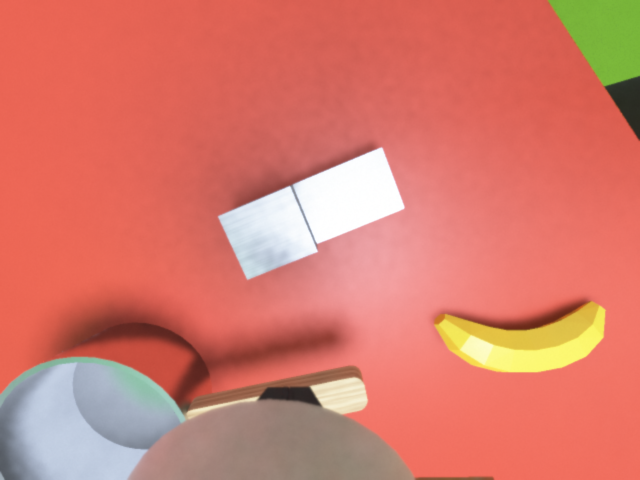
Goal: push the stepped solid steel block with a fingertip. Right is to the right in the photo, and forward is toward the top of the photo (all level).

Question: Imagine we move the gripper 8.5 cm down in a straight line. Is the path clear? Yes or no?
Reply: Yes
